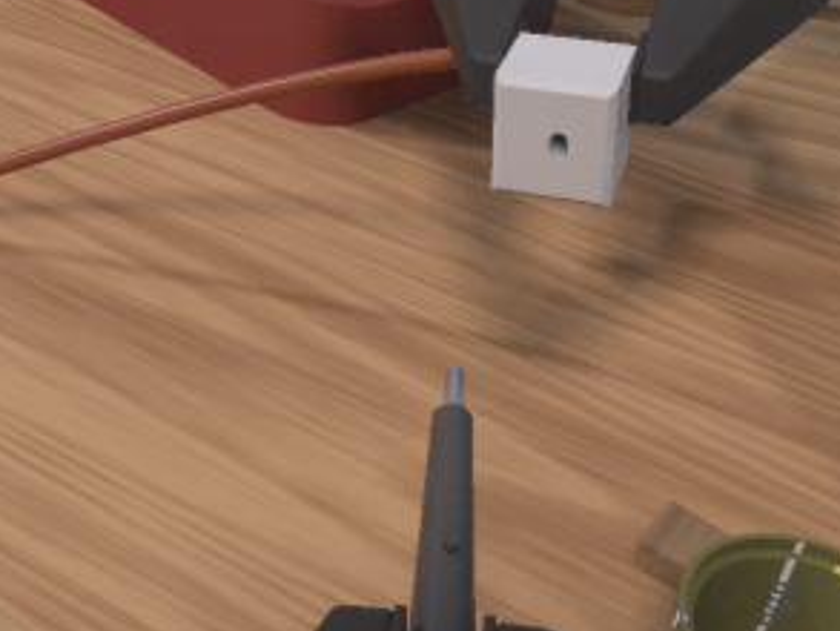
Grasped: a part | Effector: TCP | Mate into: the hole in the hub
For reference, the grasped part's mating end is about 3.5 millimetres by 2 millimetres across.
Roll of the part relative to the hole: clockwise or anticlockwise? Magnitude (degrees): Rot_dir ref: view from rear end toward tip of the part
Hard to tell from this view: somewhere between 19° clockwise and 10° anticlockwise. A closer look or another angle would help.
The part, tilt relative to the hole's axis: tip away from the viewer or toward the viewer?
Toward
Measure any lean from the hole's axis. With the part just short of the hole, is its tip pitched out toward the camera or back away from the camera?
Out toward the camera
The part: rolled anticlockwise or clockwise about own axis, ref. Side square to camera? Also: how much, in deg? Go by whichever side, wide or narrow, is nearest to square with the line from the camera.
Can't tell exactly from this view: somewhere between 21° clockwise and 8° anticlockwise. I'd look again from closer, or from another side.
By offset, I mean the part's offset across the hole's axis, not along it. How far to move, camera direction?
0.9 mm toward the camera.
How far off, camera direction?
0.9 mm too far from the camera.
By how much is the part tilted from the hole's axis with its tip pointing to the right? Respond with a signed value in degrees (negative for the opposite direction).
-16
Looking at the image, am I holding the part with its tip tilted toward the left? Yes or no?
Yes
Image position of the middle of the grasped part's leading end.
(454, 377)
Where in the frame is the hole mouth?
(558, 145)
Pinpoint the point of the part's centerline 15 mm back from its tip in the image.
(448, 503)
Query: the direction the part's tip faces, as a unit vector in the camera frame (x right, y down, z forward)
[0.13, -0.55, 0.82]
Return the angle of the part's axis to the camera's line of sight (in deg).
47
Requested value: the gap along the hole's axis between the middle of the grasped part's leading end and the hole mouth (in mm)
50.5
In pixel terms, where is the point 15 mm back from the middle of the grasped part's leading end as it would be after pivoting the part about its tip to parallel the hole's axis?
(408, 477)
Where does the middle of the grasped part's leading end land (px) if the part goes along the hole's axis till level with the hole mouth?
(557, 152)
